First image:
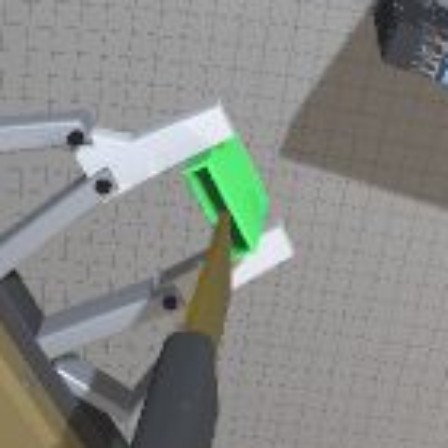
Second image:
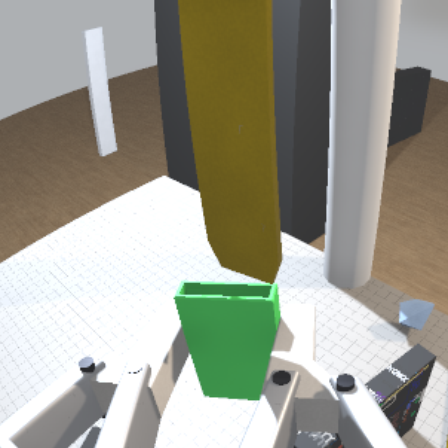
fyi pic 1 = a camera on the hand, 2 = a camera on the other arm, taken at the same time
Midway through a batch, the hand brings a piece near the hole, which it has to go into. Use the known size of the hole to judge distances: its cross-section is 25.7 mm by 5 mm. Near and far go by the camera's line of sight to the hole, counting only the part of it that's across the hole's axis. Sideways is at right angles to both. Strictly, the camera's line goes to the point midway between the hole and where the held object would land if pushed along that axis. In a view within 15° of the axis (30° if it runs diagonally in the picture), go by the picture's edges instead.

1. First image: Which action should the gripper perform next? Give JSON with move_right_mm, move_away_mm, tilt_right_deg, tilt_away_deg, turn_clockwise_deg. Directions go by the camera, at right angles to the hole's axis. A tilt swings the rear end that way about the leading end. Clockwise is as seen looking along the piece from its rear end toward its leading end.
{"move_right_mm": -4.7, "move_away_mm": -5.0, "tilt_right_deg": 0, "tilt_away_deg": 0, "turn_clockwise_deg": -24}
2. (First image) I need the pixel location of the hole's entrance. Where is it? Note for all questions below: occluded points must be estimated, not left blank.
(219, 212)
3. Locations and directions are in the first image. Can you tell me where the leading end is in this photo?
(229, 241)
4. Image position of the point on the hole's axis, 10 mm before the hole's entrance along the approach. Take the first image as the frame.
(215, 225)
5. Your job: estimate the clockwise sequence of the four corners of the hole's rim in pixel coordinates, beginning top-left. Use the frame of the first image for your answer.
(188, 174), (206, 166), (250, 249), (233, 257)
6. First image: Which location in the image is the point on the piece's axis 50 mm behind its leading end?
(204, 328)
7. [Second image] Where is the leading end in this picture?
(246, 274)
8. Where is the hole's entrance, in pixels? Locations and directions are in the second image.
(224, 289)
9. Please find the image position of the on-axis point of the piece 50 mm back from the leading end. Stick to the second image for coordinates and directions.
(226, 84)
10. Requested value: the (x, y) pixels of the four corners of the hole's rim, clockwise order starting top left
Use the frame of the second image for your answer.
(184, 282), (272, 285), (269, 297), (178, 294)
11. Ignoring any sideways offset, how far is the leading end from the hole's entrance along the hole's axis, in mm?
5.4 mm
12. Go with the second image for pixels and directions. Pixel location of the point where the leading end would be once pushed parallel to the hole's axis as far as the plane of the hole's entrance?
(249, 290)
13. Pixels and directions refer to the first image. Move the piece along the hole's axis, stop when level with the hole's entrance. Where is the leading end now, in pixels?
(231, 234)
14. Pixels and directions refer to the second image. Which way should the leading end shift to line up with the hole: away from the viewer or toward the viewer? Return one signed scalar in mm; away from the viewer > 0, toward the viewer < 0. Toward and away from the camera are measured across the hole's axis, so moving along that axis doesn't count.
+2.1
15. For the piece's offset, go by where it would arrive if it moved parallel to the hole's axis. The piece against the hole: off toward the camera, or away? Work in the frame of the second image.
toward the camera
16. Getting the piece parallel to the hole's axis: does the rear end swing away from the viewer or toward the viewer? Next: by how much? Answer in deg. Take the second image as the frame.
away, 0.3°
